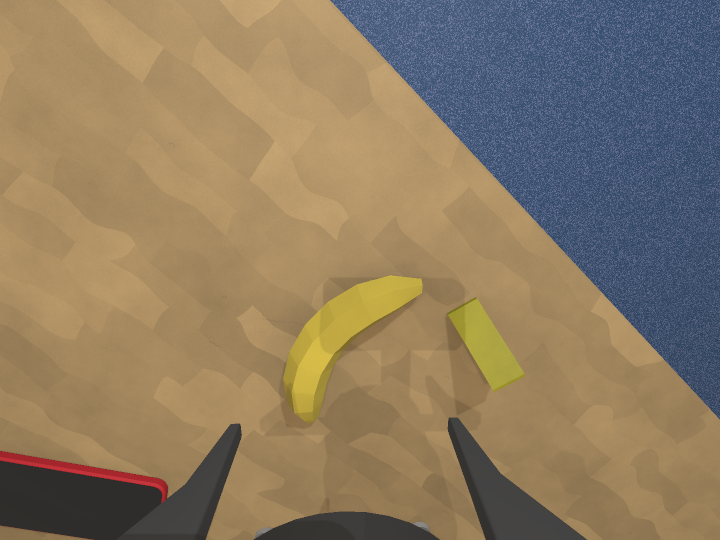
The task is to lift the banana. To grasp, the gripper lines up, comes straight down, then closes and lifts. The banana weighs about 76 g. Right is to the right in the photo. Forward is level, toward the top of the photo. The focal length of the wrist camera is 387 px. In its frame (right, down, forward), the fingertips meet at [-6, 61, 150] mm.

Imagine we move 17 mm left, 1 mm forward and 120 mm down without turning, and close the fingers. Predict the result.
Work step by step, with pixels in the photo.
Open fingertips: [260, 302] and [379, 300]
Their height above the table: 13 mm
Way in: a finger hits the banana at [380, 311].
Answer: A finger hits the banana on the way in.

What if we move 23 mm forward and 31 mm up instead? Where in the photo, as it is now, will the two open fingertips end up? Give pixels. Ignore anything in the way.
[203, 440] and [478, 432]

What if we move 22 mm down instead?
[254, 393] and [435, 388]

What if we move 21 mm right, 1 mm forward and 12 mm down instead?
[299, 405] and [490, 400]

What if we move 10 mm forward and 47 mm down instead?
[263, 345] and [425, 341]

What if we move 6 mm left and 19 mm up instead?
[208, 470] and [444, 462]

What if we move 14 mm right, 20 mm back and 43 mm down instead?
[294, 402] and [450, 398]

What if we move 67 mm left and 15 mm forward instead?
[51, 401] and [271, 395]
